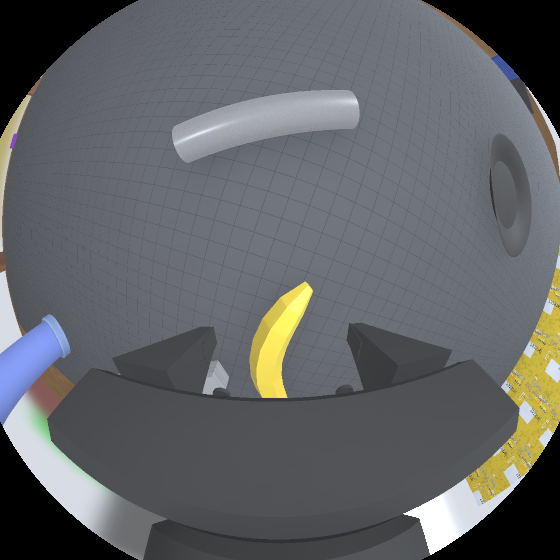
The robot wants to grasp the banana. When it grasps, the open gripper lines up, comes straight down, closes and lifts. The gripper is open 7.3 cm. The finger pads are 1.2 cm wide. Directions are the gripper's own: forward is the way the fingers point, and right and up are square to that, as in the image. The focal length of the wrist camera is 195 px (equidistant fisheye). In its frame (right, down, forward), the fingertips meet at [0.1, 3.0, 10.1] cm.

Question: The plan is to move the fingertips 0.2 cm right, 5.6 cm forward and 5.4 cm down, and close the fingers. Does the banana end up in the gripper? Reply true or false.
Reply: true

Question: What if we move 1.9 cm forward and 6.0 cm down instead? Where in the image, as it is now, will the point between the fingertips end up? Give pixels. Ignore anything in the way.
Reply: [282, 383]

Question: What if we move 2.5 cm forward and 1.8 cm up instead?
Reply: [280, 287]
